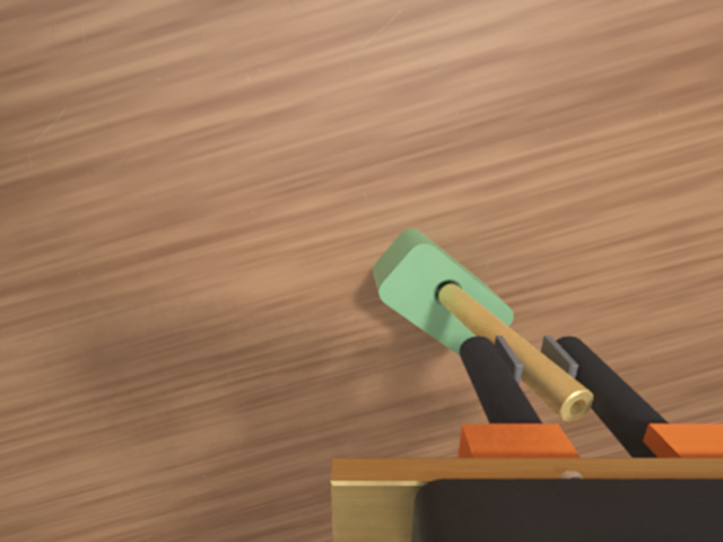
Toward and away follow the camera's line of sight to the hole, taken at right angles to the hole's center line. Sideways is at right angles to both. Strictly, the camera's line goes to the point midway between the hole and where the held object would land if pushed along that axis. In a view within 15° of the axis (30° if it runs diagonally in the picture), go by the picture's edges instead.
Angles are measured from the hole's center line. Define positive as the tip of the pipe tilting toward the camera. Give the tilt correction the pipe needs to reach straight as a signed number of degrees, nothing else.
-6
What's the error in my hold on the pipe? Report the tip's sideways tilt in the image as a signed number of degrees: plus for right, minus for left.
-8°
